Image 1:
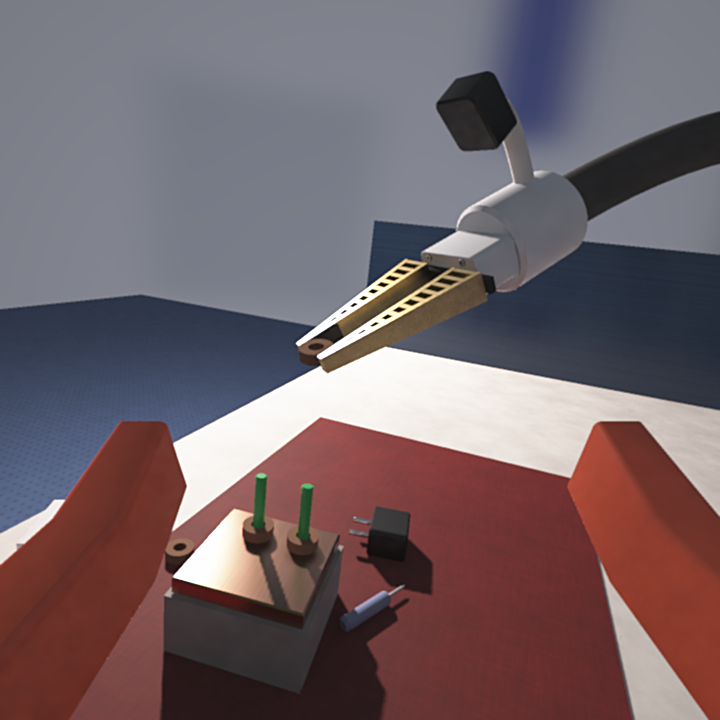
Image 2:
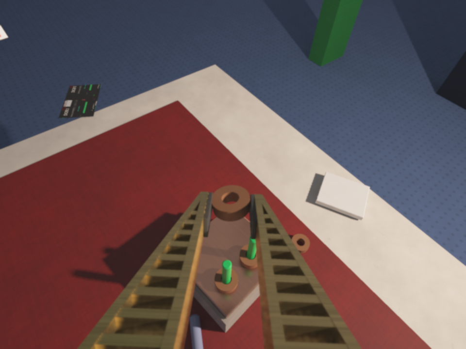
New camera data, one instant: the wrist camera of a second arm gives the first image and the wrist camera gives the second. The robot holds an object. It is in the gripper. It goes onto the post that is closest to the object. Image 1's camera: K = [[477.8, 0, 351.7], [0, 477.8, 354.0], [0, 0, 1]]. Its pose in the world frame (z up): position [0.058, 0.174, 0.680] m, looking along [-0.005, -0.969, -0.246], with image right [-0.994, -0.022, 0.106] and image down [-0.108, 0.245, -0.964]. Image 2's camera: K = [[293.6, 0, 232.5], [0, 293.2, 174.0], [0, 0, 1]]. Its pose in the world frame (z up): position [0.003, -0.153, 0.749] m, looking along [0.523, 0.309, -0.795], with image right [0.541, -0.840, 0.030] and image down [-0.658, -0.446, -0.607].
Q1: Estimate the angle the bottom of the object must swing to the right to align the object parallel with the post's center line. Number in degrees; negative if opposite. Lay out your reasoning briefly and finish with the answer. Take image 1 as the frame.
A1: Bottom at [317, 358]
10 mm back along its center line: [315, 343]
If it were straight, that would be at [318, 342]
The difference has a component of 2.4 px to the left
At about 1.65 px/mm, that's 2.4 / 1.65 = 1.5 mm
Its top leans asin(1.5 / 10) = 9° that way, so its bottom points to the right
=> -9
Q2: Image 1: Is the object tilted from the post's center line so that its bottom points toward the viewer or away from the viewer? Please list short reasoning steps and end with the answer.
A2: If it were straight, the object would be seen about 75° from end-on
It's seen about 63° from end-on
Its top leans 75 - 63 = 12° toward the viewer, so its bottom points away from the viewer
=> away
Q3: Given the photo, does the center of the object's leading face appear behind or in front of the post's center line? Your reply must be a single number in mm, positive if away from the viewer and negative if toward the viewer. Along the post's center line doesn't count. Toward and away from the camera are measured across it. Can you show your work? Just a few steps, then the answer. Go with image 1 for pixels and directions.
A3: Image 1: bottom at [317, 358], post at [307, 486]
Image 2: bottom at [231, 207], post at [226, 264]
Let g be the gap along the axis, d the offset away from image 1's camera, and s the offset to the right in image 1
s ≈ -1.5 mm
In image 1 it looks 75.9 mm out along the axis: 0.87 g + 0.5 d = 75.9
In image 2 it looks 1.6 mm across the axis (right is positive): 0.89 d - 0.46 s = 1.6
Solving: g = 86.7 mm, d = 1.0 mm
=> 1.0
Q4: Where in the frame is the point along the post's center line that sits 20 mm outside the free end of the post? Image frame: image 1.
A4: [310, 458]
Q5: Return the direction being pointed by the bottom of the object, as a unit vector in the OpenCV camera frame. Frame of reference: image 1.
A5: [0.03, 0.89, 0.46]
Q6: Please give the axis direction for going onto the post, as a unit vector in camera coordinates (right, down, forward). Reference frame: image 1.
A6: [-0.11, 0.96, 0.25]
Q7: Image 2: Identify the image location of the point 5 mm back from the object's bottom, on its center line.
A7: [230, 201]
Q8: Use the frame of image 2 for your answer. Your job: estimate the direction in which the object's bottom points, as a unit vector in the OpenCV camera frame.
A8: [0.09, 0.77, 0.63]
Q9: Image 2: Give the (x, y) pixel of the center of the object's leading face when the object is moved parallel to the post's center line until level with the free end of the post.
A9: [228, 263]
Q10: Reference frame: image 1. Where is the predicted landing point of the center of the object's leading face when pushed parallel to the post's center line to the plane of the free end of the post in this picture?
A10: [305, 485]
